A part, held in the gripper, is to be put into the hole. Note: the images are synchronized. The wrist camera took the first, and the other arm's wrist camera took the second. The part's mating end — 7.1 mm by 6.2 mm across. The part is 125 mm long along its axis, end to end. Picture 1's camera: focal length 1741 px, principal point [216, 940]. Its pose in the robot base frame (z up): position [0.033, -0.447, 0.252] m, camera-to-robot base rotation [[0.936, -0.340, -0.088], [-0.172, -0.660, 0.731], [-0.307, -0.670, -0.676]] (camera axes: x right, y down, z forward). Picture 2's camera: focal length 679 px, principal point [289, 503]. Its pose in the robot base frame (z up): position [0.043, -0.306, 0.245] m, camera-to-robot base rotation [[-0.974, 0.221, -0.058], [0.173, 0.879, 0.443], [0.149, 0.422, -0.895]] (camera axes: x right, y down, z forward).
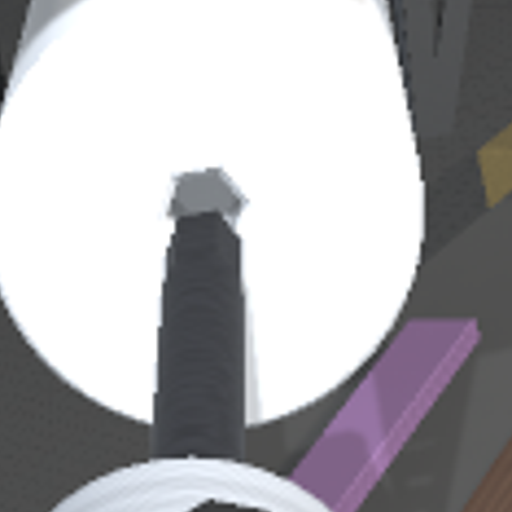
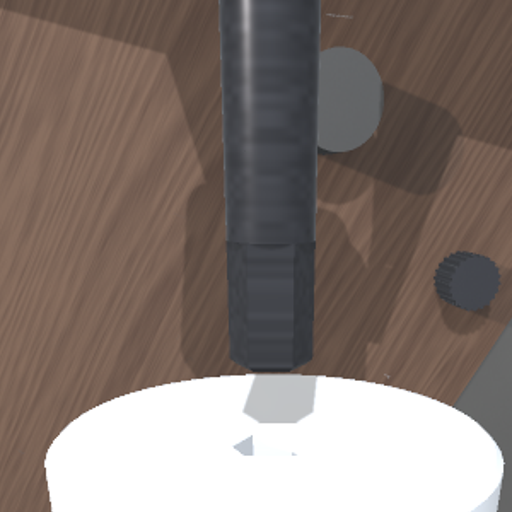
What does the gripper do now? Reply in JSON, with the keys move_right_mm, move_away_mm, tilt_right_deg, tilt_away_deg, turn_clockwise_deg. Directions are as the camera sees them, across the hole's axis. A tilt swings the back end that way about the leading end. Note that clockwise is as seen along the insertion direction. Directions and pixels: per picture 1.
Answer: {"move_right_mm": -0.1, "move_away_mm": 0.1, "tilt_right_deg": 0, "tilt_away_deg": 0, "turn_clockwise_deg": 0}

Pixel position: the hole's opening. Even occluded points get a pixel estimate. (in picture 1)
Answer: [204, 215]

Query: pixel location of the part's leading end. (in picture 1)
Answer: [203, 245]

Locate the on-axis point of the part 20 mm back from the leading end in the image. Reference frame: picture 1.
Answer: [200, 347]

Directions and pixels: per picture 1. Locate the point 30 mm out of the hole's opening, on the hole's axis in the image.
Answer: [199, 365]

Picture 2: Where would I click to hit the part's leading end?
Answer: [271, 363]

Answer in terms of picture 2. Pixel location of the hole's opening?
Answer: [272, 438]

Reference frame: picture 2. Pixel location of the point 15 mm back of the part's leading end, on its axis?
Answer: [270, 170]

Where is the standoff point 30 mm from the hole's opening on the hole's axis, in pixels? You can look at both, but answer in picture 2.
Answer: [271, 44]

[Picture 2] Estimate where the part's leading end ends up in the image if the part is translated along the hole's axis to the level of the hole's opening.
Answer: [271, 439]

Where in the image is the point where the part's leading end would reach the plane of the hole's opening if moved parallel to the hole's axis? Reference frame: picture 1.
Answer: [204, 214]
